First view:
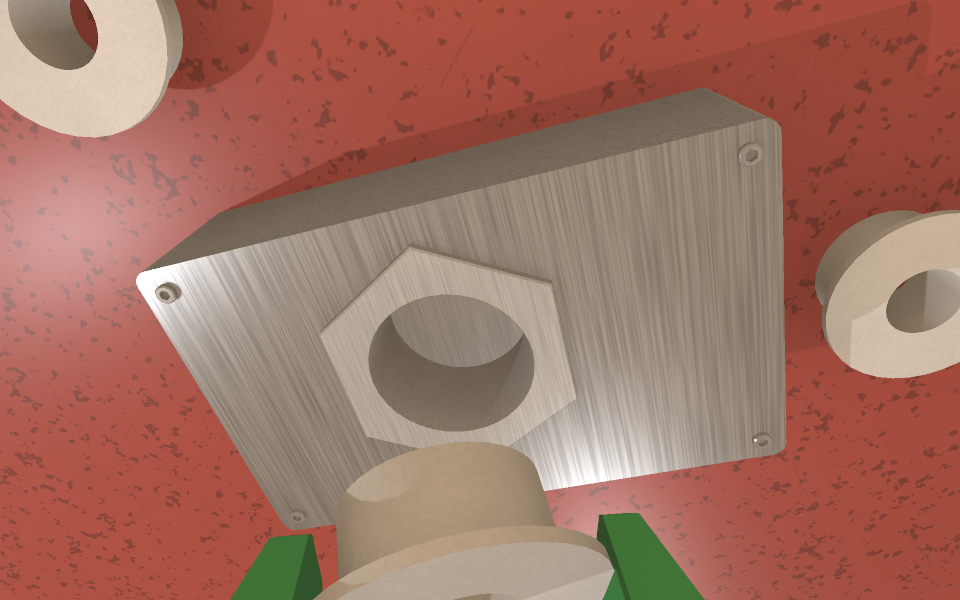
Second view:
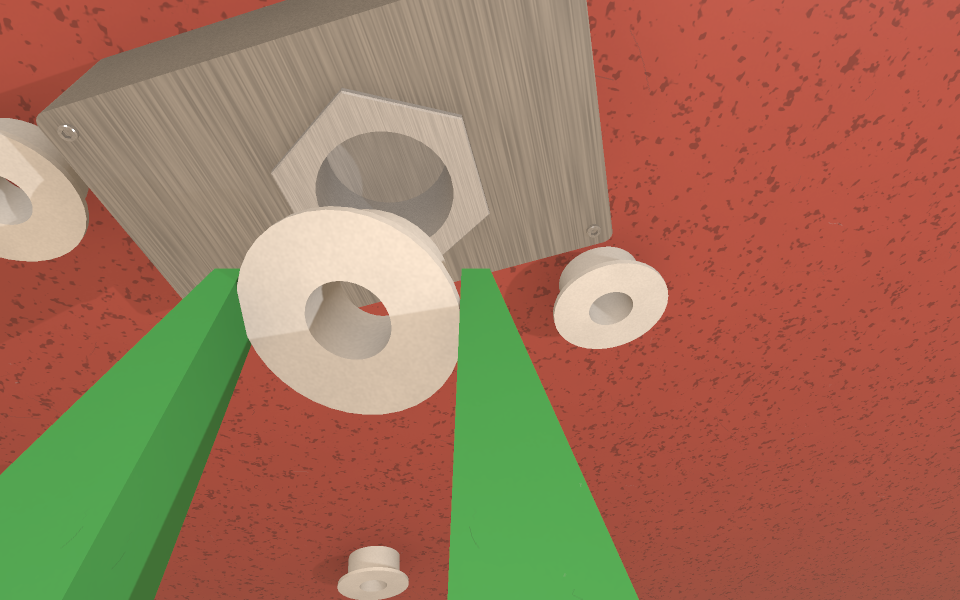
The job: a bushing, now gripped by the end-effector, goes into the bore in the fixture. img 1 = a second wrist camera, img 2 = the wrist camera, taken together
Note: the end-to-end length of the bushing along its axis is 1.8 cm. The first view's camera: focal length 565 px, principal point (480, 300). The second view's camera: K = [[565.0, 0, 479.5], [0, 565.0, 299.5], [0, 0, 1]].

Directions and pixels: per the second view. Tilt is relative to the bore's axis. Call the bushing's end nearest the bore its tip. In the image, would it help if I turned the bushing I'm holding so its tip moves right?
No
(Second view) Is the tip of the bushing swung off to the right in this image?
Yes.
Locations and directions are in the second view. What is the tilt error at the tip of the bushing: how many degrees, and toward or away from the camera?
12° away from the camera
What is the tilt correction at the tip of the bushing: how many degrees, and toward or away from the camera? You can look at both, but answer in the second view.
12° toward the camera
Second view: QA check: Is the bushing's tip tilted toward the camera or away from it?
The tip is tilted 12° away from the camera.
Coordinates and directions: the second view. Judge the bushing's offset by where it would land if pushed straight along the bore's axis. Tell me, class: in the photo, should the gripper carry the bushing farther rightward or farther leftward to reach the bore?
It should carry it farther rightward.
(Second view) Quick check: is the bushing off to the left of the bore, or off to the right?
It's off to the left.
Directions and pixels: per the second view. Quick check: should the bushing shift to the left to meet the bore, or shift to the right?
It should shift to the right.
